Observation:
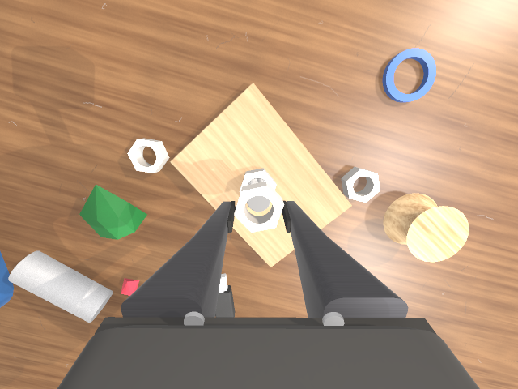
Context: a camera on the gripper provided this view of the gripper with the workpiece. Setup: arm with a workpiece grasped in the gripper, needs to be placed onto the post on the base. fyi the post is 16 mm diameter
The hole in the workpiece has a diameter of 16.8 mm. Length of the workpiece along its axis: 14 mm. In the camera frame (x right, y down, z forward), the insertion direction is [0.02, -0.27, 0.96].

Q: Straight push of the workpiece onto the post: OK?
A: Yes. It's lined up and straight, so guide it straight on.
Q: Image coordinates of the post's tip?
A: x=258, y=200
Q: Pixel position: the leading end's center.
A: x=258, y=203
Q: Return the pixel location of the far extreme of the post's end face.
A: x=259, y=211
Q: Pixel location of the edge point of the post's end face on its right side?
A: x=269, y=199
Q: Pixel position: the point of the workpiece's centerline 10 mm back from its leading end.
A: x=258, y=208
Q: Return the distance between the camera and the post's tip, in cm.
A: 16.1 cm
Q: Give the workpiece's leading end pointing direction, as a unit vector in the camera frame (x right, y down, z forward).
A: [0.03, -0.26, 0.96]
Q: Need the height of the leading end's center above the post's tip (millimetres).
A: 5.3 mm
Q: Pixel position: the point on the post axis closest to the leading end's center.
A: x=258, y=203
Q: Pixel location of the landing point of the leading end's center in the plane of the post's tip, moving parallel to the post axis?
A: x=258, y=200
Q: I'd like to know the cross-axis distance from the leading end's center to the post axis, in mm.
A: 0.1 mm
